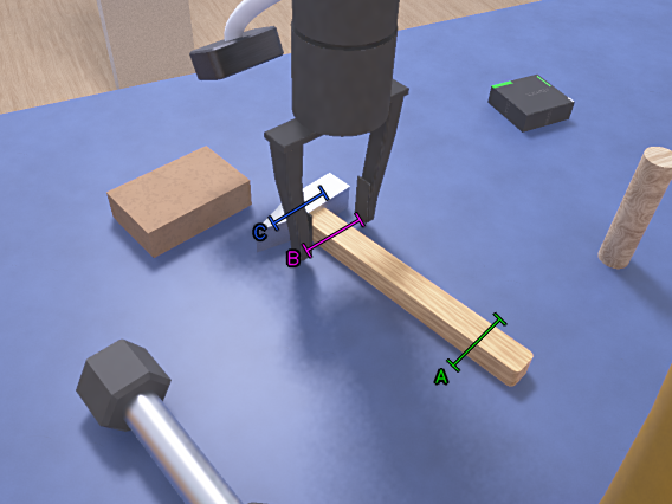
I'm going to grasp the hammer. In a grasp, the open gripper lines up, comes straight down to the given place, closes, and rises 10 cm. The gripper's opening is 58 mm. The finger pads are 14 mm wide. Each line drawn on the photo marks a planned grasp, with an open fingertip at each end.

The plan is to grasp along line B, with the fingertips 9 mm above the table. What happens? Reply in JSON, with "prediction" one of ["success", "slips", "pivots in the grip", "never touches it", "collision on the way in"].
{"prediction": "success"}
